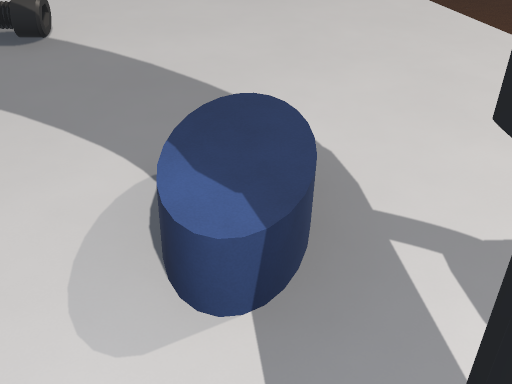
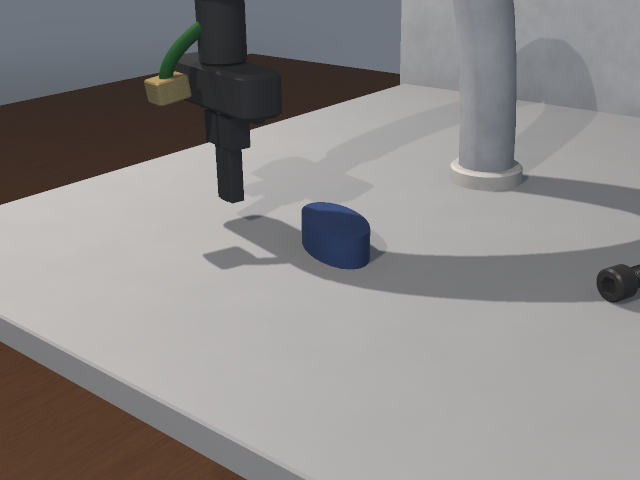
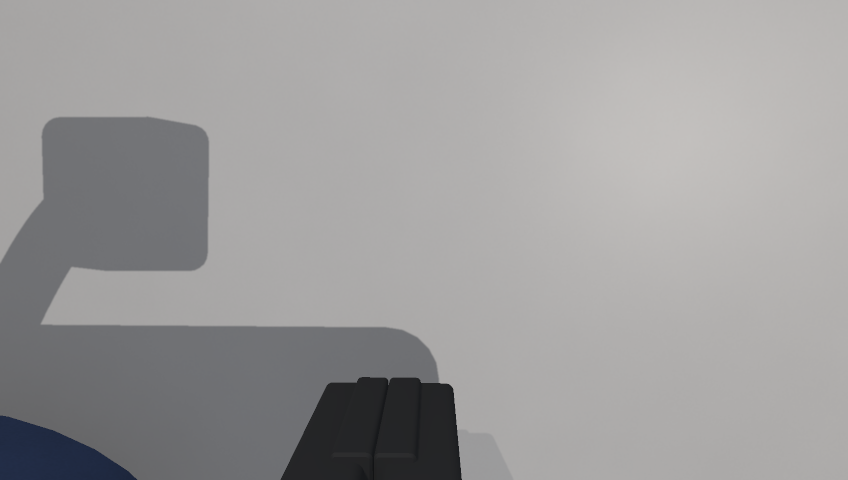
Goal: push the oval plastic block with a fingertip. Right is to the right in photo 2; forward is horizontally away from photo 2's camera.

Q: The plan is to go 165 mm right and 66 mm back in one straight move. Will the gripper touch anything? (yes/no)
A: yes
